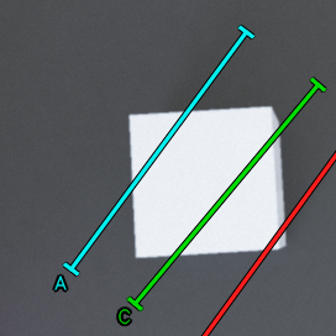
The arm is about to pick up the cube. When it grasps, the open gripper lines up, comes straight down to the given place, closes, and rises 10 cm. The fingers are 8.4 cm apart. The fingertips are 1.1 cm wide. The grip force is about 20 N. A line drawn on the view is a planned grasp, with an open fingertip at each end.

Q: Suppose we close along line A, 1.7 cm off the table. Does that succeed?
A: No
